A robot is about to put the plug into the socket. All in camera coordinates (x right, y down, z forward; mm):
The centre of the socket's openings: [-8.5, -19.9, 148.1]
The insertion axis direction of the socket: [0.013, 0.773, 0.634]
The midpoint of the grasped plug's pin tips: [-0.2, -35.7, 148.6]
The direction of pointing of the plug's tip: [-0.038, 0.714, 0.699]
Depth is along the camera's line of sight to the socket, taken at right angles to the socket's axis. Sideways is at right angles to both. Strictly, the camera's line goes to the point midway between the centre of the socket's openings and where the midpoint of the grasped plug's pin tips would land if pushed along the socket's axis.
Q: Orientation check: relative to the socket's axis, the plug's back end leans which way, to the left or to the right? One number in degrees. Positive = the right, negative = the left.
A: +3
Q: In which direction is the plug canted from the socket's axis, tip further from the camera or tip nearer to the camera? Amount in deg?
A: 5° further
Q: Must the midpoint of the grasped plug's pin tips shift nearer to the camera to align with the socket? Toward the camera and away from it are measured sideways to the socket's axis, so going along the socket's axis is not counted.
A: yes
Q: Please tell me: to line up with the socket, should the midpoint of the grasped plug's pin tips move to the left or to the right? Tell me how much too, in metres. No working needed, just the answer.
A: 0.0088 m left
